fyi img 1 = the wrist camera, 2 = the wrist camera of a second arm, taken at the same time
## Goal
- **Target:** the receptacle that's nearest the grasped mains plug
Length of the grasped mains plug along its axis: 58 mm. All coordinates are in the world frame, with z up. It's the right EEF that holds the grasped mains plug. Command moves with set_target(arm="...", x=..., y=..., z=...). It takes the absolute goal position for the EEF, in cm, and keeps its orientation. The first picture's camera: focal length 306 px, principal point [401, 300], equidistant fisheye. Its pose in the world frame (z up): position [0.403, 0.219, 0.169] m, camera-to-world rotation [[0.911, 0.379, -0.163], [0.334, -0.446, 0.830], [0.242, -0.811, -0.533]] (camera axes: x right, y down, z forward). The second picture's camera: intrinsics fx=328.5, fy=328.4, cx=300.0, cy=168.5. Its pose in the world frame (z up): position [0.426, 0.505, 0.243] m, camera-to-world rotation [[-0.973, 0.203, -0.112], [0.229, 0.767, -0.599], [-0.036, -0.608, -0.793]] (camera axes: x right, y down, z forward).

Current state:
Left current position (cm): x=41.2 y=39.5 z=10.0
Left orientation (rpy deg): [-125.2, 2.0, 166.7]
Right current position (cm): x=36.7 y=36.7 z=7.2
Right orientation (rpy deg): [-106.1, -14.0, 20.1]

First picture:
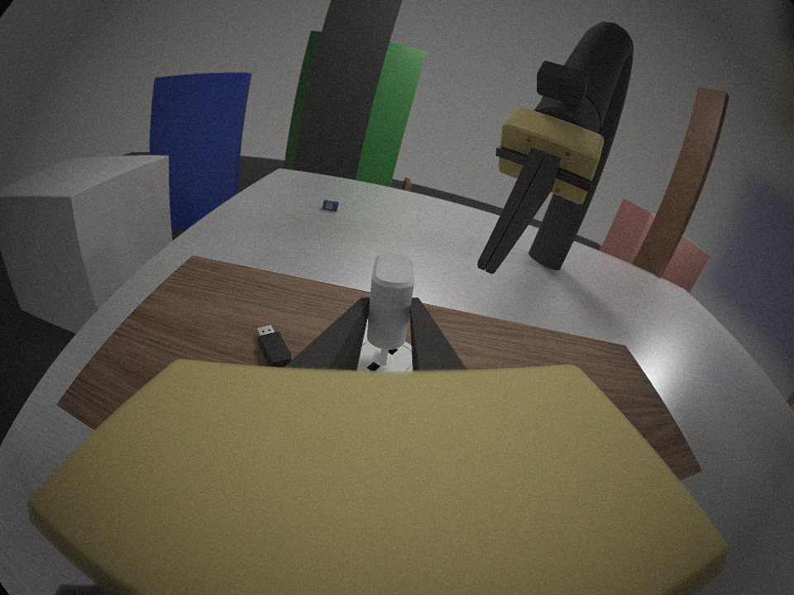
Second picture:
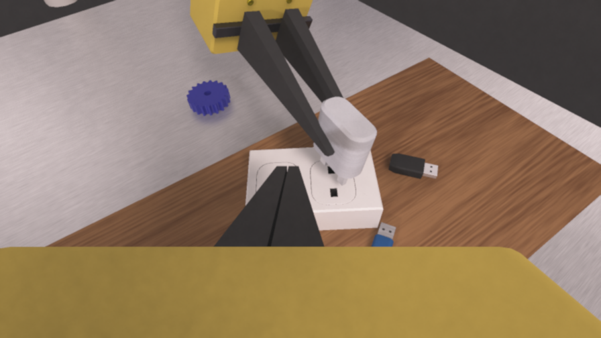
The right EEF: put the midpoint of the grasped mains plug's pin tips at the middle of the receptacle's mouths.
set_target(arm="right", x=36.7, y=36.9, z=6.4)
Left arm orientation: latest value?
[-125.2, 2.0, 166.7]
